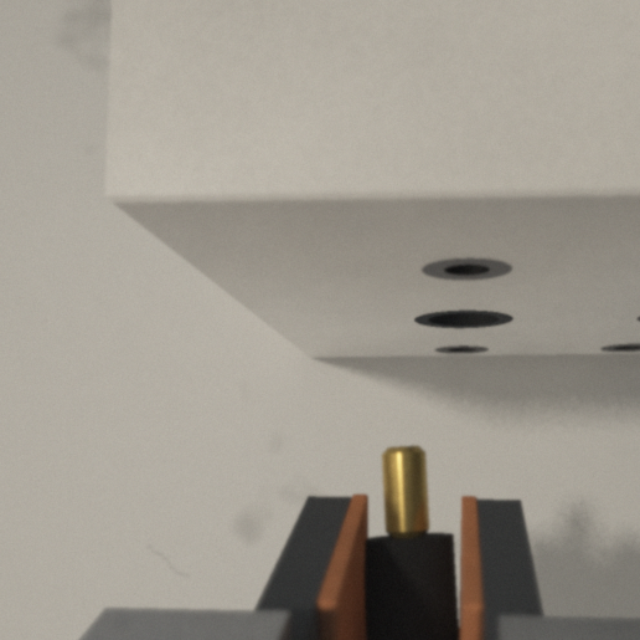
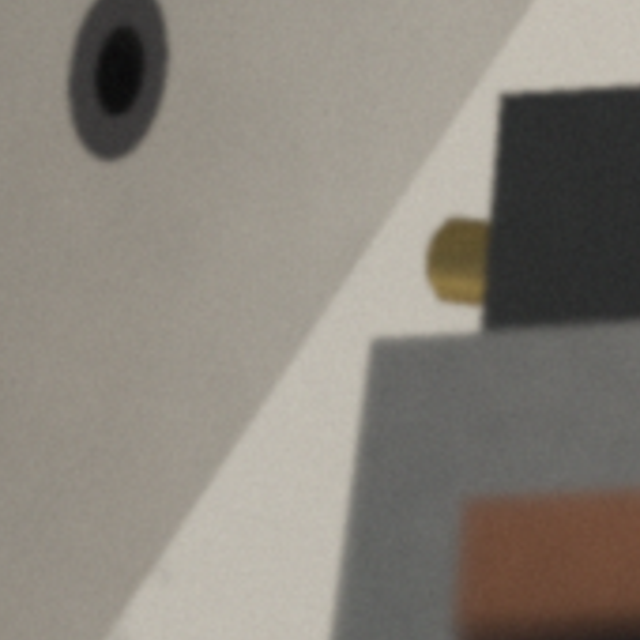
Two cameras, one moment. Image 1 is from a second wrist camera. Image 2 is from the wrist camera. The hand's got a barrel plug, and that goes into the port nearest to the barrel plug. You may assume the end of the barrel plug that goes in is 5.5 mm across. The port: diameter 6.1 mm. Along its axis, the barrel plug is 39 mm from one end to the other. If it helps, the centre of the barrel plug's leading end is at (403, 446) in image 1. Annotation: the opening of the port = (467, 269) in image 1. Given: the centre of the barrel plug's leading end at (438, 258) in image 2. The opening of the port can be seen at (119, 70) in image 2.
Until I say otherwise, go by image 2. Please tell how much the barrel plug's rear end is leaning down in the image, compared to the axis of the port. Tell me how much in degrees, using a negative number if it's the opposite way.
-2.0
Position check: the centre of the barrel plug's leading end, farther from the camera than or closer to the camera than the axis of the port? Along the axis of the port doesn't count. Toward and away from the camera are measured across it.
Farther
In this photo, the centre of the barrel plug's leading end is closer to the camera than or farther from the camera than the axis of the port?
Farther
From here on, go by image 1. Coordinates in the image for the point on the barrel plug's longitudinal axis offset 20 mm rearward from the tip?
(411, 612)
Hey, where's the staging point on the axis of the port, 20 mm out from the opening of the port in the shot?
(469, 422)
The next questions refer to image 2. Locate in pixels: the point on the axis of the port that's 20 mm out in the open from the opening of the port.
(397, 109)
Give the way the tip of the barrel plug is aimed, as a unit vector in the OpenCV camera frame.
[-0.94, -0.08, 0.34]
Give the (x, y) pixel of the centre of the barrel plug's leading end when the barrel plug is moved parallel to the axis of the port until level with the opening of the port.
(117, 207)
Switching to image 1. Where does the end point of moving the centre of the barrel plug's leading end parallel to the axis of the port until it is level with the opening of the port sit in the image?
(402, 262)
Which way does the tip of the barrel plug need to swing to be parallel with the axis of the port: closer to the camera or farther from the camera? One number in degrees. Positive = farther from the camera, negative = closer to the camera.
-0.1
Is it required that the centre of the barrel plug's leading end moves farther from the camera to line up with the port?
Yes
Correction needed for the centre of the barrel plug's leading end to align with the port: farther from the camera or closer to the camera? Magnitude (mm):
Farther, 3.9 mm
